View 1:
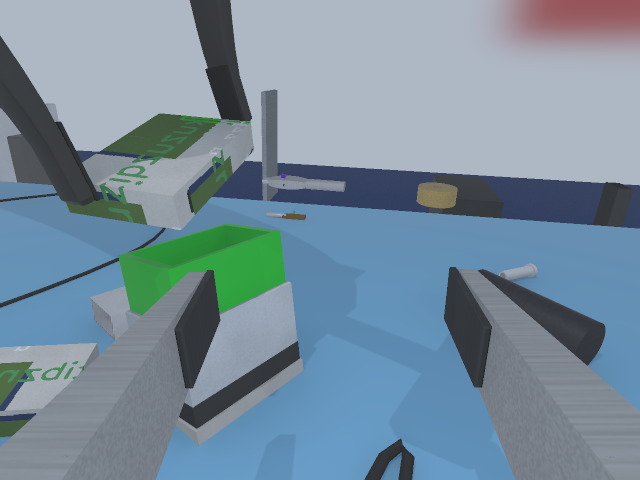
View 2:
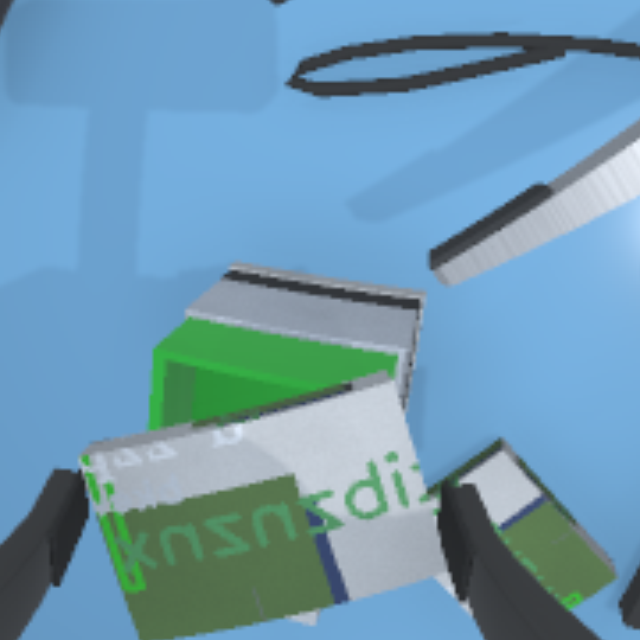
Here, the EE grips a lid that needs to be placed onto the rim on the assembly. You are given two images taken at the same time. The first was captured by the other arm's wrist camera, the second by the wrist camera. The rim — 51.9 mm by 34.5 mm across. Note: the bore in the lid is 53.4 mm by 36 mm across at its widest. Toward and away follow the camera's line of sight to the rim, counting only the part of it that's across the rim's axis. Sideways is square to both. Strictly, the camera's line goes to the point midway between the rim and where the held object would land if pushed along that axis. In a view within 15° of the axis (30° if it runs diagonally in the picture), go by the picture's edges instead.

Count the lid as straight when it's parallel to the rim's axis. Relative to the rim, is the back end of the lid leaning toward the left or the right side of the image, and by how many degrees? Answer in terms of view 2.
Toward the right side, 7 degrees
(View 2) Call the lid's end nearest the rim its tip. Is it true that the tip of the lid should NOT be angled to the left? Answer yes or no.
yes
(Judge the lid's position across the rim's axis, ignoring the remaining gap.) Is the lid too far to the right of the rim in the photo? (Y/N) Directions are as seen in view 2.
Y
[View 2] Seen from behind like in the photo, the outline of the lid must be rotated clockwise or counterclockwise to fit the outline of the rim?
clockwise
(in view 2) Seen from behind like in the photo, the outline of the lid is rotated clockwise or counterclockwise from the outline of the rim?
counterclockwise
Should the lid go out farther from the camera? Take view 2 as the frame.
Yes
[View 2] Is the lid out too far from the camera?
No
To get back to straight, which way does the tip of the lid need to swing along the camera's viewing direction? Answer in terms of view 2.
Toward the camera
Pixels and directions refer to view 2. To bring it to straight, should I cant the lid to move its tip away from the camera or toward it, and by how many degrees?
Tip toward the camera, 20°
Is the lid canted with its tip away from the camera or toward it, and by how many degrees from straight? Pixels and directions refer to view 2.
Tip away from the camera, 20°
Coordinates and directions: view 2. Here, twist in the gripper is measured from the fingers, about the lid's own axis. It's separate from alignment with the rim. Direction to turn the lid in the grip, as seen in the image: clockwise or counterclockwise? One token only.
clockwise
